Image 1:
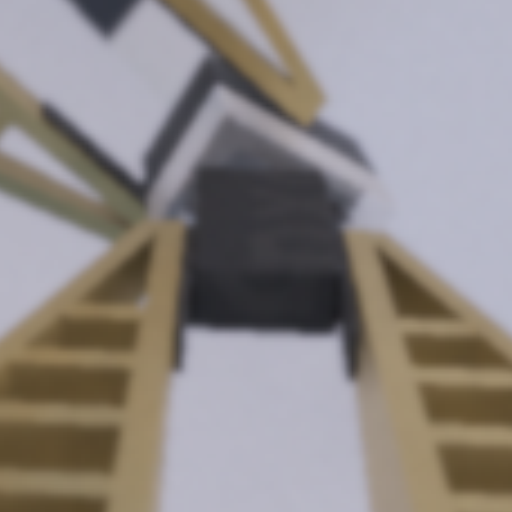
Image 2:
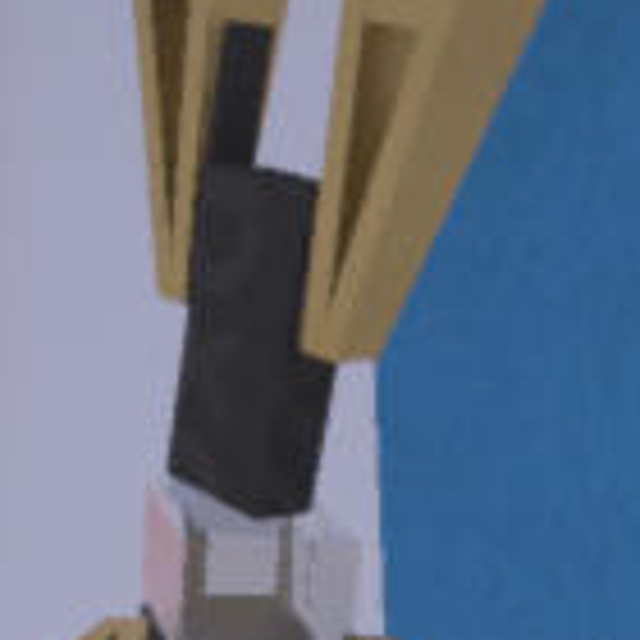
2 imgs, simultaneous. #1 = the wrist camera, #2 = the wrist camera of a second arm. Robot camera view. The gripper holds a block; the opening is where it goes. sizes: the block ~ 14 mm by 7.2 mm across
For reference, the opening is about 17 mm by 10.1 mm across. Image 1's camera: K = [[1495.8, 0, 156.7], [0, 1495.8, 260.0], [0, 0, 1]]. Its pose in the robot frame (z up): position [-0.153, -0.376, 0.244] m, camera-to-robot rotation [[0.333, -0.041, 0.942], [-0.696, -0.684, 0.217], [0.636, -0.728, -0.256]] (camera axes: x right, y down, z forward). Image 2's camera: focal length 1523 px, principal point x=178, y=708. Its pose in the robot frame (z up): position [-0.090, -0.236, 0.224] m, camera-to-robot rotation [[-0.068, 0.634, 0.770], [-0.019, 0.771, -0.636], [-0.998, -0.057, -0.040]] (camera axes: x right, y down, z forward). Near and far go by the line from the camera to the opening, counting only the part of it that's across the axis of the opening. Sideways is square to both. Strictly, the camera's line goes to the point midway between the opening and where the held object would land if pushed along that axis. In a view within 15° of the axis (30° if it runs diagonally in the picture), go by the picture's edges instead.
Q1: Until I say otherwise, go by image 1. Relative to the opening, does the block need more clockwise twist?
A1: Yes.

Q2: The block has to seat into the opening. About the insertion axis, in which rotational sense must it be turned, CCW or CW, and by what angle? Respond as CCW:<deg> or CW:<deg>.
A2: CW:29

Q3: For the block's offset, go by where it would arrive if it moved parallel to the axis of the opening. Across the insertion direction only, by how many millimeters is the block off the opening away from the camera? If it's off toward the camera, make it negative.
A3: -4.0 mm

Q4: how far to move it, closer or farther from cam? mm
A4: farther, 4.0 mm

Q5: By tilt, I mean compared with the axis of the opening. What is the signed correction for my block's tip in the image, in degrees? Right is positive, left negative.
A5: -6°

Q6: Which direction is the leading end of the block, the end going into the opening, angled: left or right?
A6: right
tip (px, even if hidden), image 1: x=260, y=197
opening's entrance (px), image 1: x=275, y=221
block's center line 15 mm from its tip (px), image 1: x=262, y=246
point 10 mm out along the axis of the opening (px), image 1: x=287, y=252
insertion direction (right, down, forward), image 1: [-0.05, -0.35, 0.93]
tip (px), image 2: x=236, y=495
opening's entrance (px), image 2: x=247, y=506
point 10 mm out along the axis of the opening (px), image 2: x=255, y=404
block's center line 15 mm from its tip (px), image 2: x=261, y=337
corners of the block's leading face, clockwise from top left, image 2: x=169, y=476, x=217, y=471, x=305, y=514, x=256, y=521
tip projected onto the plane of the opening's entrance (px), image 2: x=234, y=515
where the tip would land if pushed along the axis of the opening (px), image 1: x=258, y=192
